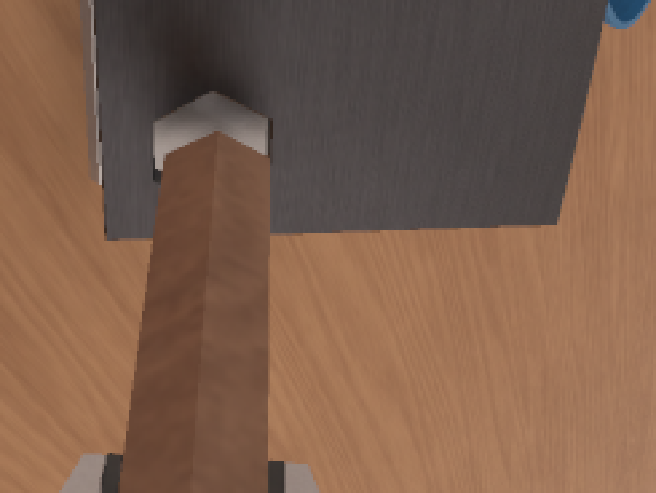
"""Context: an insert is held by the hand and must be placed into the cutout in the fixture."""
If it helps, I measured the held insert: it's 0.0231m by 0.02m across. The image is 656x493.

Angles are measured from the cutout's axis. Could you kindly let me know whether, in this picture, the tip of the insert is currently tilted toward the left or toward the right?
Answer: The tip is tilted toward the right.

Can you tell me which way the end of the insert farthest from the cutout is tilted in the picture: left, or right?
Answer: Left
